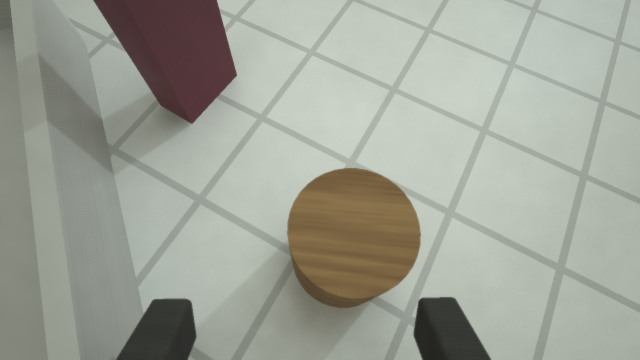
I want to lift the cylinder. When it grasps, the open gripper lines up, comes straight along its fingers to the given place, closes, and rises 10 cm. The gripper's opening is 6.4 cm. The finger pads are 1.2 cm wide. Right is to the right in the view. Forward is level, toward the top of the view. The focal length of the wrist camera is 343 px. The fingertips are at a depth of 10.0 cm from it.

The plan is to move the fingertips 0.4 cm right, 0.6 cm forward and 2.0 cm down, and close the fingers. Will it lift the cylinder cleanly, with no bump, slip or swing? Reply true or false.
false

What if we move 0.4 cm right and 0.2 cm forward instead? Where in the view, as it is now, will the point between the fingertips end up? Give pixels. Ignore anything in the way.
(318, 311)

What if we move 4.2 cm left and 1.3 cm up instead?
(141, 315)

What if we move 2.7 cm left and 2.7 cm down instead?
(231, 320)

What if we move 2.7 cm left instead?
(213, 317)

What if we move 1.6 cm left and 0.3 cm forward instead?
(250, 305)

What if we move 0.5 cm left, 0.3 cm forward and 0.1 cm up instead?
(288, 307)

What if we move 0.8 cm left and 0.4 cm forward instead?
(280, 301)
